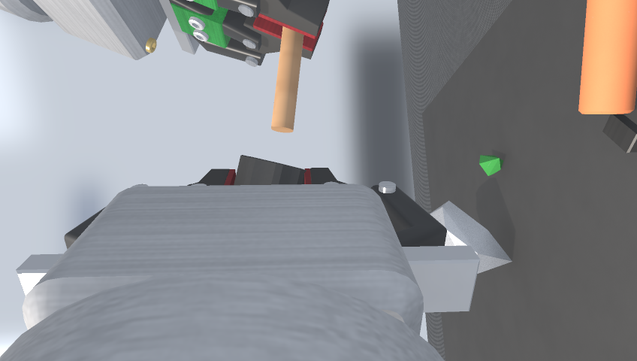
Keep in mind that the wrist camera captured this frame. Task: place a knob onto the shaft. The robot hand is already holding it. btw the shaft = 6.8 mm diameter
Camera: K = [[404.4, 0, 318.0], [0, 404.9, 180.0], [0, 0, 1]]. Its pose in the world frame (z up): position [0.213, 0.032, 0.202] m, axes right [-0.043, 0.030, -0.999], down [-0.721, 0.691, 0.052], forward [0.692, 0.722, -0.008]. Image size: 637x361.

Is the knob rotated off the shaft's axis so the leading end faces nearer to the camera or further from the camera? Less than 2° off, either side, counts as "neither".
Nearer
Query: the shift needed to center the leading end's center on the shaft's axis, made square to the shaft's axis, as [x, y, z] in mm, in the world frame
[-2.5, -3.0, -1.6]
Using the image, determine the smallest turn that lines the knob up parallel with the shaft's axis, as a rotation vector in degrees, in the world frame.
[-4, -7, 7]
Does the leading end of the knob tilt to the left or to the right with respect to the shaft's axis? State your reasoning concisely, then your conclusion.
Leading end at (274, 162)
10 mm back along its center line: (267, 194)
If it were straight, that would be at (271, 194)
The difference has a component of 3.8 px to the left
At about 3.29 px/mm, that's 3.8 / 3.29 = 1.2 mm
Its rear end leans asin(1.2 / 10) = 7° that way, so its leading end points to the right
Final answer: Right
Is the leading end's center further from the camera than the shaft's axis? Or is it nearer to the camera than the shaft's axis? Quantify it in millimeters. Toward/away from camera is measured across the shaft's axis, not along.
Further, 4.0 mm
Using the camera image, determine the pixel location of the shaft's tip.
(282, 129)
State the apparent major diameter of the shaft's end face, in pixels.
22 px
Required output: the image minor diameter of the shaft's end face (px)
5 px
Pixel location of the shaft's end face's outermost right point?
(293, 131)
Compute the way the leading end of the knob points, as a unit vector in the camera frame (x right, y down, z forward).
[0.23, -0.97, 0.00]
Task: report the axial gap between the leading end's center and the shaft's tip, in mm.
9.5 mm
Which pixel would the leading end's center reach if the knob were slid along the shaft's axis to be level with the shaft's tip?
(278, 132)
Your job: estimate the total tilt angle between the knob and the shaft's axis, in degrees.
11°
